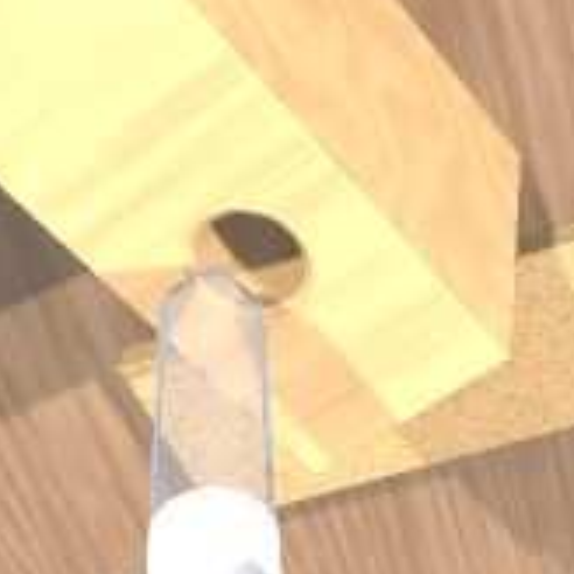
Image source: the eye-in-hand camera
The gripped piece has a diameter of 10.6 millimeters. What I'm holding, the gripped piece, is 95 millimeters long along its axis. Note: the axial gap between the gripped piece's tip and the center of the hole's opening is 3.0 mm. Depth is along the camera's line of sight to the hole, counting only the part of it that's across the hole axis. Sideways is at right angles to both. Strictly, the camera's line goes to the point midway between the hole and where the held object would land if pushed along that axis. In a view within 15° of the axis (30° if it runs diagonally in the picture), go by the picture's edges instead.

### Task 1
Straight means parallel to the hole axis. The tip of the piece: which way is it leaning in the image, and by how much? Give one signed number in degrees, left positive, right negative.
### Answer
9°
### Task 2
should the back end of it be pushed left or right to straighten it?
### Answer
left
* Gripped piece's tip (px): [212, 276]
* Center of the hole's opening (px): [248, 265]
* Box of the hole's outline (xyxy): [192, 217, 303, 311]
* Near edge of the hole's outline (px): [264, 222]
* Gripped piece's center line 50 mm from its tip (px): [214, 554]
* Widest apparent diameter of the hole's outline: 115 px
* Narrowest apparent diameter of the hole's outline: 90 px
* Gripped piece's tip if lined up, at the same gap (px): [243, 278]
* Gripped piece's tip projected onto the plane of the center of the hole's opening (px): [217, 263]
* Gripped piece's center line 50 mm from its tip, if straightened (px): [101, 565]
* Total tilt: 11°
